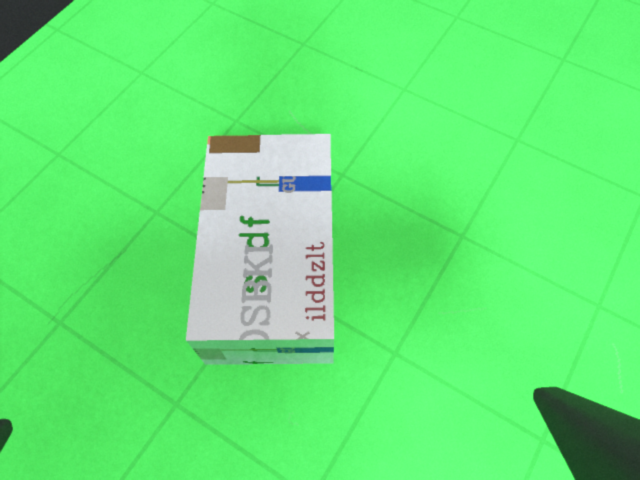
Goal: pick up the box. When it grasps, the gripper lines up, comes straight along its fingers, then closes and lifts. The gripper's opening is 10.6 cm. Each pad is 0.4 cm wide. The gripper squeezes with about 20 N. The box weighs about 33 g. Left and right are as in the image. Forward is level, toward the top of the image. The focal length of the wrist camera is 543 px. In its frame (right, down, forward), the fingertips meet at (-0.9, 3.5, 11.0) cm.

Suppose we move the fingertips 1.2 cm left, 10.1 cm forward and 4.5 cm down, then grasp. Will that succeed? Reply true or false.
false
